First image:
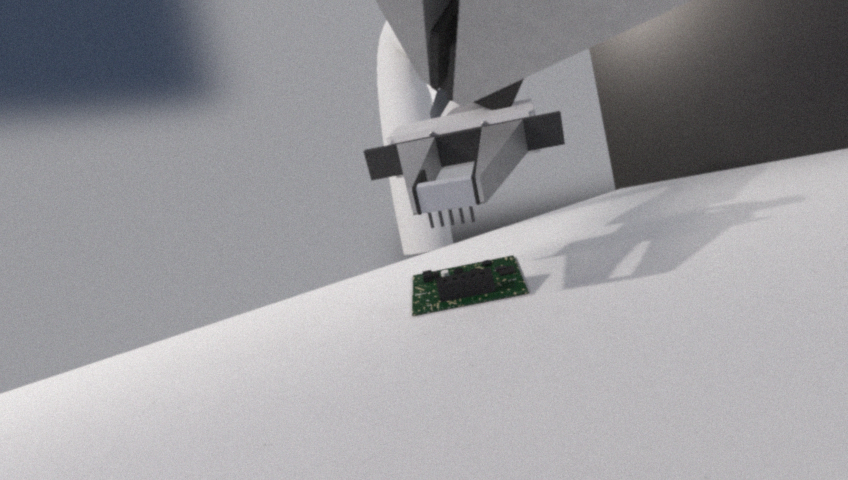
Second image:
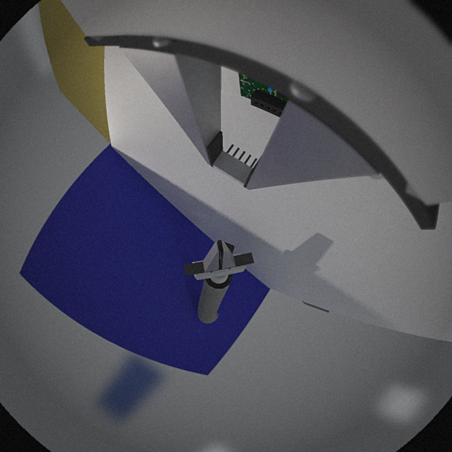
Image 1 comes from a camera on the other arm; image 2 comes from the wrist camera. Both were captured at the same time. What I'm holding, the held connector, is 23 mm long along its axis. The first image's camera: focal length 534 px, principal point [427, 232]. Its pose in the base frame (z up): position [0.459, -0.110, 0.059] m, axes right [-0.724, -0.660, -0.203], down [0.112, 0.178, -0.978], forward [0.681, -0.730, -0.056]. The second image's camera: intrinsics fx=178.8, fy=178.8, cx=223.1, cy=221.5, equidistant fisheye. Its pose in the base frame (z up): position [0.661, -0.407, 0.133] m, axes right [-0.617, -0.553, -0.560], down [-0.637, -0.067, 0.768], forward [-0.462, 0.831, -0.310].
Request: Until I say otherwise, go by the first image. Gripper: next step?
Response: Twist the held connector 9° counterclockwise, as seen from its back end. Shift the held connector 1.45 cm away from the camera. Then push it straight in.
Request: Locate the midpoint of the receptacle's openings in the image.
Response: [463, 276]
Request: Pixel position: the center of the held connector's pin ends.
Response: [453, 224]
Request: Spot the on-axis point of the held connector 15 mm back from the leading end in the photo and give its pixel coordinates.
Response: [447, 195]
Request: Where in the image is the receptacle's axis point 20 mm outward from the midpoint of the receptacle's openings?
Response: [456, 243]
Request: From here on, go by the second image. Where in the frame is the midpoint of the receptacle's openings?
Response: [268, 108]
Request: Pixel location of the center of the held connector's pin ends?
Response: [244, 151]
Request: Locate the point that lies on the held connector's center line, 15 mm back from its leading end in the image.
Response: [233, 167]
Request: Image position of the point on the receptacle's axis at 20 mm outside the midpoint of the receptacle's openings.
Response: [255, 125]
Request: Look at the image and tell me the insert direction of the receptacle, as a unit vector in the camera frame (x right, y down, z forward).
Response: [0.54, -0.84, 0.00]
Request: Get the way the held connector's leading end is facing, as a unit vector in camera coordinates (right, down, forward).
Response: [0.54, -0.84, 0.00]
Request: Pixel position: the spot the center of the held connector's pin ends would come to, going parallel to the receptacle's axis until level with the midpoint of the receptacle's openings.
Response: [267, 119]
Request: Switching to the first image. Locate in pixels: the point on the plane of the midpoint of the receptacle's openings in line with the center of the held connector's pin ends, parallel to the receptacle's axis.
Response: [466, 289]
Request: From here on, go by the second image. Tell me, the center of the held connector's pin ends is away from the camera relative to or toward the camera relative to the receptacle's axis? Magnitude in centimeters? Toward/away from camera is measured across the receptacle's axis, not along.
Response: 1.38 cm away
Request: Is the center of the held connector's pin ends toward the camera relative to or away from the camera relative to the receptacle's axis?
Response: away
